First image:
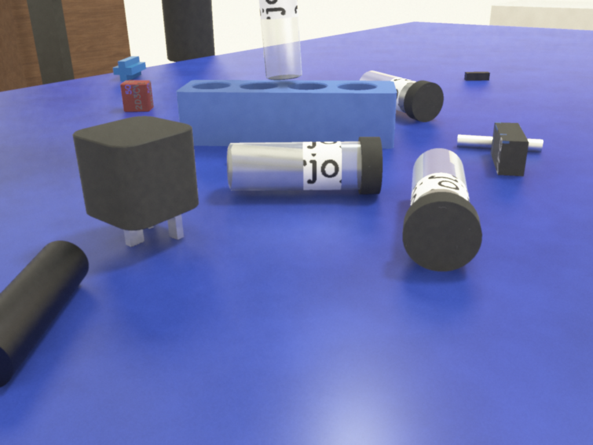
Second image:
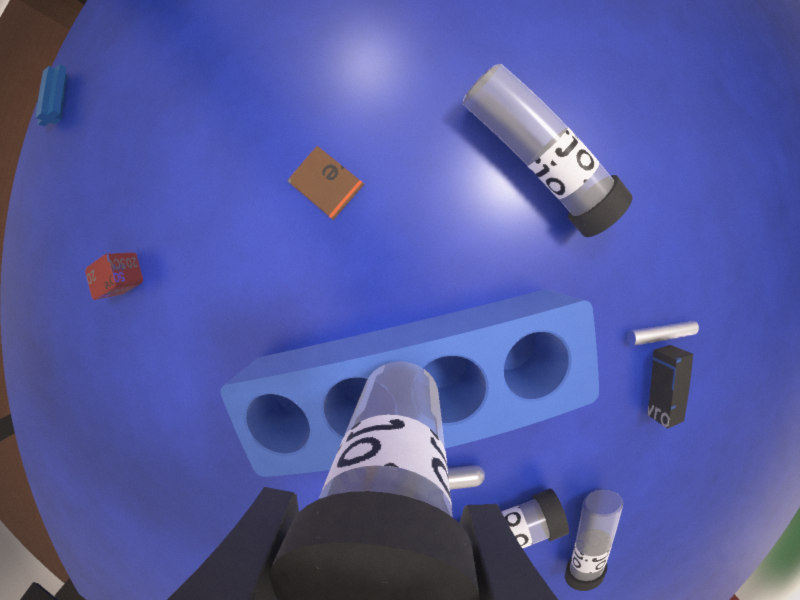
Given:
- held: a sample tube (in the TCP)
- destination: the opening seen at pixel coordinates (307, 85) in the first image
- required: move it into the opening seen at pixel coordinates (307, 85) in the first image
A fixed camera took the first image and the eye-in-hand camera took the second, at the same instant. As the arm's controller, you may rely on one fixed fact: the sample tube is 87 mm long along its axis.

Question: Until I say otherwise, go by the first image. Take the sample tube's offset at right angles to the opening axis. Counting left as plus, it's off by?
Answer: 17.8 mm

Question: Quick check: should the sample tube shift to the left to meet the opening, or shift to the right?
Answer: It should shift to the right.

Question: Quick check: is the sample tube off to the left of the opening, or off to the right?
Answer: It's off to the left.

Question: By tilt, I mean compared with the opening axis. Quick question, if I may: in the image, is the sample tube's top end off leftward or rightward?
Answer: It is off 3° leftward.

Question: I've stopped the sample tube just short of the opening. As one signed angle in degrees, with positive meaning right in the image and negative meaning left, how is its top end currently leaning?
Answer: -3°

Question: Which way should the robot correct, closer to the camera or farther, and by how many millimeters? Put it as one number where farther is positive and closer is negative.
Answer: -7.5 mm
